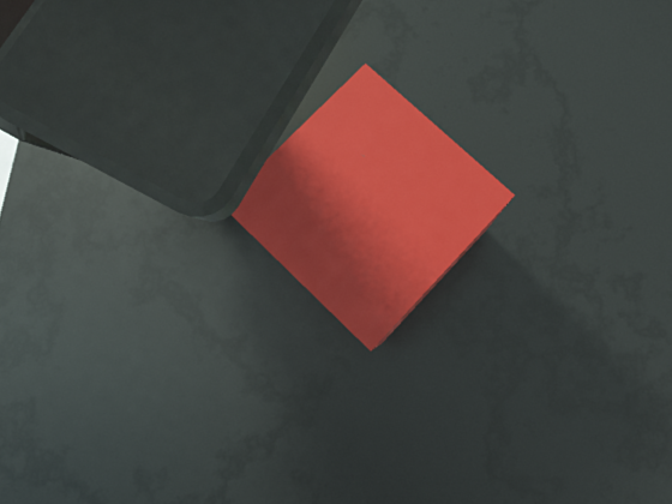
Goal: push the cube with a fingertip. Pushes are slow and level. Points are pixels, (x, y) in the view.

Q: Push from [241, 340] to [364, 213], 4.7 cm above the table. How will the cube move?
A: It slides along with almost no turn.
